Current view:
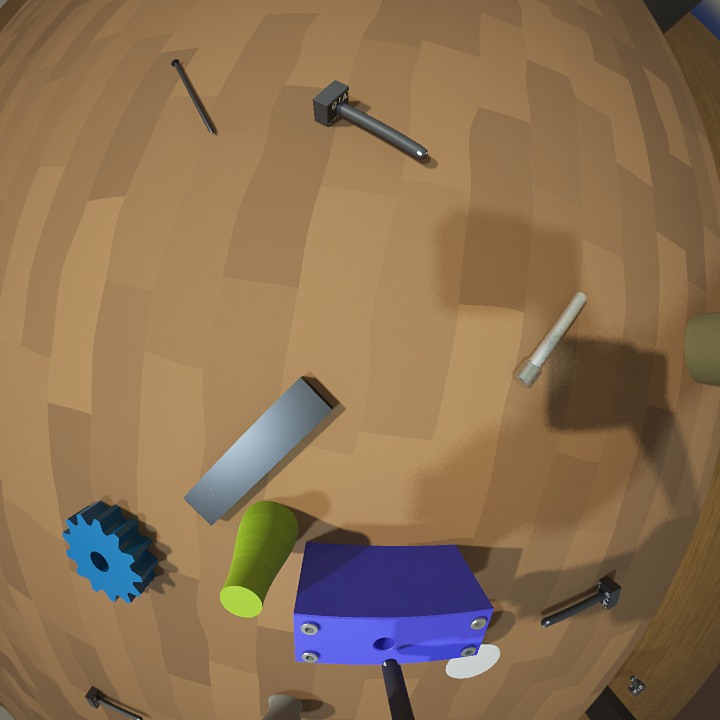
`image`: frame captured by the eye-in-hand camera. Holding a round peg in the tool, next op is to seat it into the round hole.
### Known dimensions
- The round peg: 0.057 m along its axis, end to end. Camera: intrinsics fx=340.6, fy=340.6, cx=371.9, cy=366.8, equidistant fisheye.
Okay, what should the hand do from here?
Shift the round peg 0.9 mm left and 2.4 mm closer to the camera. Then slide it straight in.
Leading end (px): (389, 660)
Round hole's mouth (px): (384, 644)
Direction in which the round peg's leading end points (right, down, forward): [-0.12, -0.07, 0.99]
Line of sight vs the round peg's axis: 54 degrees
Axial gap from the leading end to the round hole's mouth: 6.3 mm
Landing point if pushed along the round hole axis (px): (387, 648)
